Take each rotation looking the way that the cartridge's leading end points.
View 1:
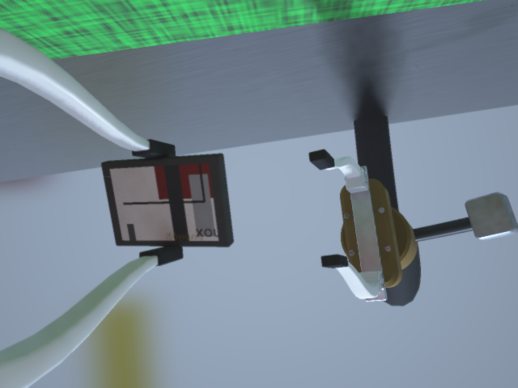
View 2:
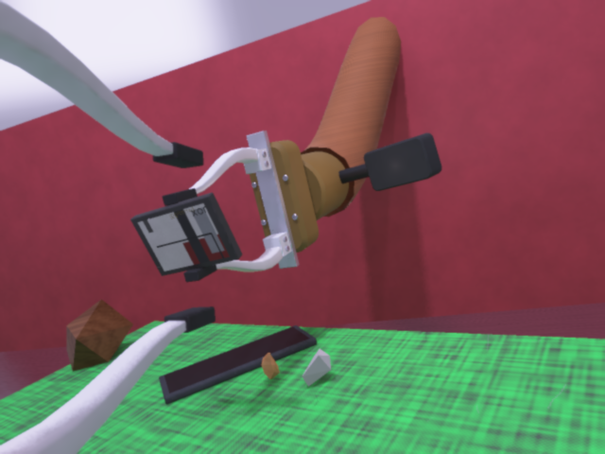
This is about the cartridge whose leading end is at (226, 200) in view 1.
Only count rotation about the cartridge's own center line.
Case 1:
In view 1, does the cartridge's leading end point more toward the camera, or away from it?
toward
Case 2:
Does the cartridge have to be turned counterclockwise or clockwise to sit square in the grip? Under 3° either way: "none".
counterclockwise
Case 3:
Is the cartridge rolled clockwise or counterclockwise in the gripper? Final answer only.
clockwise
